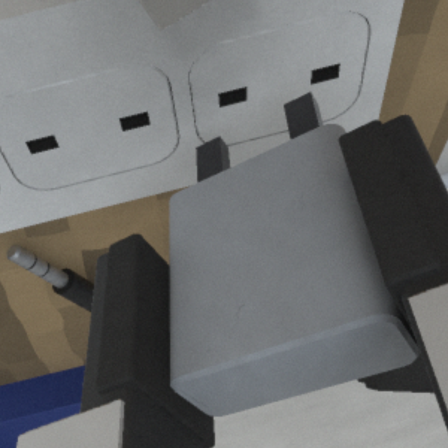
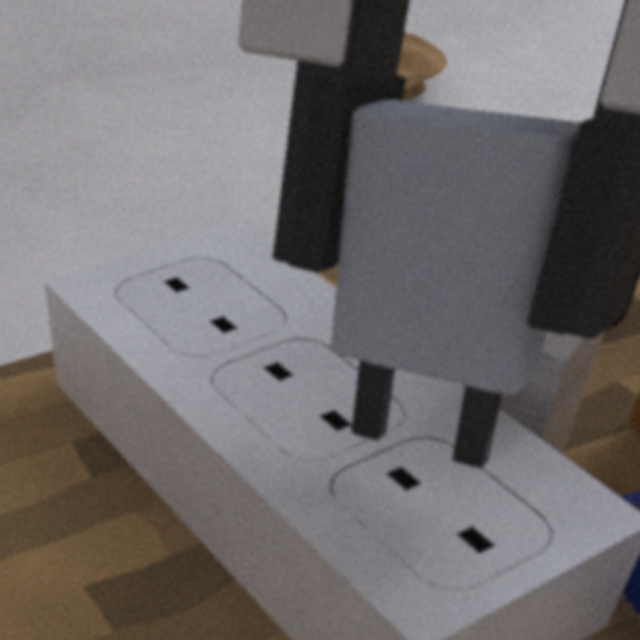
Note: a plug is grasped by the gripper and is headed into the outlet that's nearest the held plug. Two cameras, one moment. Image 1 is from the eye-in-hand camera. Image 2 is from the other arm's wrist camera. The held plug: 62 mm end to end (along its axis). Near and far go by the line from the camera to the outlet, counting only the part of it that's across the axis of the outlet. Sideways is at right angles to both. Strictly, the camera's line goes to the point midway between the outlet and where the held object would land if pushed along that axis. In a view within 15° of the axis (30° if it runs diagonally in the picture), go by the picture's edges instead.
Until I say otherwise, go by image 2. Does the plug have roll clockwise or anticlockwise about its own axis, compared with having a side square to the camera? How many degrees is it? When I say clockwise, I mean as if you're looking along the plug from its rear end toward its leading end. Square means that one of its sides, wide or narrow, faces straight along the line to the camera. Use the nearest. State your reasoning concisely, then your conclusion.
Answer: Across its leading end, its midline runs from (354, 431) to (485, 467)
Square to the camera, that would run from (348, 440) to (489, 457)
So it's rolled about 18° clockwise
Answer: 18 degrees clockwise
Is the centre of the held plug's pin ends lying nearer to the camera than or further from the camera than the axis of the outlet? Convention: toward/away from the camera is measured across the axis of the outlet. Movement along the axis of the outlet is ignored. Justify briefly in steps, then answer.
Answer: Image 2: leading end at (417, 448), outlet at (438, 508)
Image 1: leading end at (254, 125), outlet at (279, 85)
Let g be the gap along the axis, d the offset away from image 2's camera, and s the offset to the right in image 2
s ≈ -6.7 mm
In image 2 it looks 10.9 mm out along the axis: 0.75 g + 0.66 d + 0.01 s = 10.9
In image 1 it looks 5.5 mm out along the axis: 0.73 g - 0.63 d - 0.26 s = 5.5
Solving: g = 9.8 mm, d = 5.4 mm
Answer: further
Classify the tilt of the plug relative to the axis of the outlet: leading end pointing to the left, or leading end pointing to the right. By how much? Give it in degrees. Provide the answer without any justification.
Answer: 3 degrees right
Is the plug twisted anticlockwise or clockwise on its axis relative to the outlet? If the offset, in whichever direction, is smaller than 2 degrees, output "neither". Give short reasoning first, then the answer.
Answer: Across its leading end, its midline runs from (354, 431) to (485, 467)
Matched to the outlet, that would run from (372, 423) to (468, 476)
So it's rolled about 25° anticlockwise
Answer: anticlockwise
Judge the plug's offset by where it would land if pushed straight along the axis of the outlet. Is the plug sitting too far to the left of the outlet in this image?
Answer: Yes
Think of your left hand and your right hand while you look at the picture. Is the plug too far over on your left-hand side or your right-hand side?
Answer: It's too far over on the left-hand side.
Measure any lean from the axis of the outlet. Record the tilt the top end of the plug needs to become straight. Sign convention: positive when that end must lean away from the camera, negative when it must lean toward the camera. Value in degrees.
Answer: -13°
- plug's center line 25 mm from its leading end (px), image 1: (266, 206)
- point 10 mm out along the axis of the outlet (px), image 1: (292, 115)
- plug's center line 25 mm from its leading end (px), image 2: (436, 329)
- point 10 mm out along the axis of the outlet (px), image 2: (447, 471)
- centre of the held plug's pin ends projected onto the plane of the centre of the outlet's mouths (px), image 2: (410, 485)
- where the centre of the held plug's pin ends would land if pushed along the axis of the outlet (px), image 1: (242, 95)
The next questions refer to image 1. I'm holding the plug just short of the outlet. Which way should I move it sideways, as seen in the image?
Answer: Right.
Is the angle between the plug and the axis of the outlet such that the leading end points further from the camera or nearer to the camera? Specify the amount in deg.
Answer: 11 degrees further
